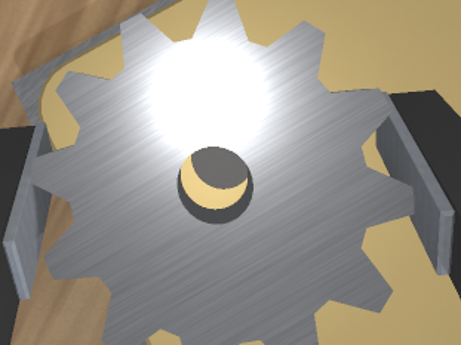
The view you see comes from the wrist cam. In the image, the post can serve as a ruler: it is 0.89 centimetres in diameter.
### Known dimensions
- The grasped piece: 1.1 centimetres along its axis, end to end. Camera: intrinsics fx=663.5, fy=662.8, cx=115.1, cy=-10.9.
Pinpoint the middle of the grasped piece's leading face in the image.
(214, 174)

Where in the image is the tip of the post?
(222, 156)

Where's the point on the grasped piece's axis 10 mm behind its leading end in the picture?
(214, 183)

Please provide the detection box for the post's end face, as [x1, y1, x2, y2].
[191, 125, 253, 189]

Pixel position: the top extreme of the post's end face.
(221, 125)

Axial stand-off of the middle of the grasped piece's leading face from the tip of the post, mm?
Can't tell exactly when looking along the axis: probably 2 to 13 mm. A look from the side would settle it.

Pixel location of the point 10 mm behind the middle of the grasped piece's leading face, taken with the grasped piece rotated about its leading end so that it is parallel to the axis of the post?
(214, 176)

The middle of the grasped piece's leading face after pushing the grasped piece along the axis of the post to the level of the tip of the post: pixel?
(213, 173)

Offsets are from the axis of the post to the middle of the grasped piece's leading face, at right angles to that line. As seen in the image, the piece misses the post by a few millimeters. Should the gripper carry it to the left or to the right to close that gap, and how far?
To the right, 1.3 mm

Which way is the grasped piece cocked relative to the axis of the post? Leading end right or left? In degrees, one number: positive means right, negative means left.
0

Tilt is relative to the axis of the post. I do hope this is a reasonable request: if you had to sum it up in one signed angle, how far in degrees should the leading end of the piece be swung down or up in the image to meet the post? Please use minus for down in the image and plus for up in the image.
-5°

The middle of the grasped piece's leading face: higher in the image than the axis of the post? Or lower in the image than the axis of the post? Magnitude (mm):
Lower, 2.4 mm
